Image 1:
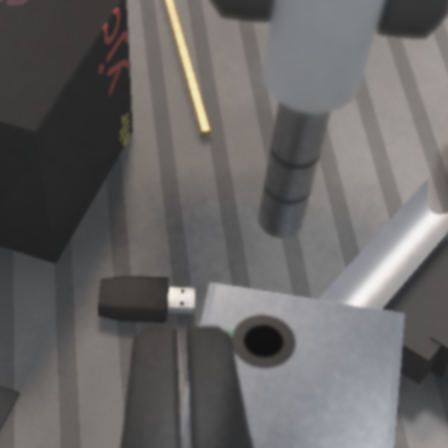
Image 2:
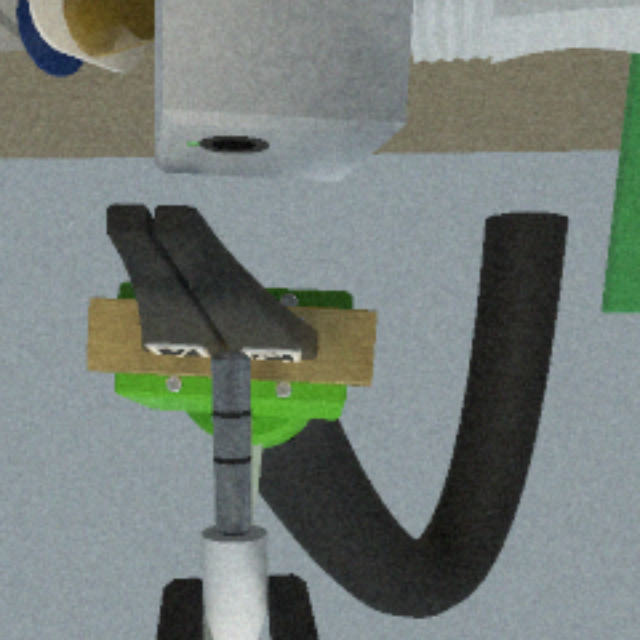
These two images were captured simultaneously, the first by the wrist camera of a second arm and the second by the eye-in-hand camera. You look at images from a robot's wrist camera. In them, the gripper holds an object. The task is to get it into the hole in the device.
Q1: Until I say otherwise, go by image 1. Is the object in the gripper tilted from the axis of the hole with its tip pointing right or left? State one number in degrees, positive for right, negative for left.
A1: -3
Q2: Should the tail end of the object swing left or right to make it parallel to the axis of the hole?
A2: left
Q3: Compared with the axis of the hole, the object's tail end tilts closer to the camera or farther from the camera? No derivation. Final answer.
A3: closer
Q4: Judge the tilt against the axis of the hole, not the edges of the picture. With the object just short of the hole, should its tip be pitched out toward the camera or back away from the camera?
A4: Out toward the camera
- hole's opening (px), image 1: [263, 341]
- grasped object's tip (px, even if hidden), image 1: [279, 223]
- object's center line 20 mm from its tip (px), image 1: [299, 131]
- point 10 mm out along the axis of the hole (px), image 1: [268, 306]
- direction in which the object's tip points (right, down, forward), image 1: [-0.04, 0.47, 0.88]
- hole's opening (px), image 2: [233, 144]
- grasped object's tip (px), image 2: [230, 351]
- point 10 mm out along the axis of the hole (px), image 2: [232, 216]
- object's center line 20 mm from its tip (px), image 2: [233, 475]
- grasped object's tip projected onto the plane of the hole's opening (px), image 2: [234, 144]
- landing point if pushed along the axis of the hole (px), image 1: [263, 341]
